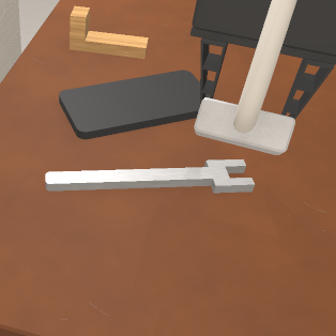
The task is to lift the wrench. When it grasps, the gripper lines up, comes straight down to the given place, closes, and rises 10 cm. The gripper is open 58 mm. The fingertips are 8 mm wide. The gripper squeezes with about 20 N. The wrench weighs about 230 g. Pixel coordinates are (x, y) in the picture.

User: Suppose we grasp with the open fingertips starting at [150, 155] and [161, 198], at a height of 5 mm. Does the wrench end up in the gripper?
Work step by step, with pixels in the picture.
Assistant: Way in: clear.
The fingers overlap it by 4 mm from their tips.
Width at the pads: 15 mm
Once gripped, the pads press on it head-on.
Weight: about 230 g
Center of mass: [157, 178], 1 mm horizontally from the middle of where it's gripped
The pads can hold that.
Answer: Yes
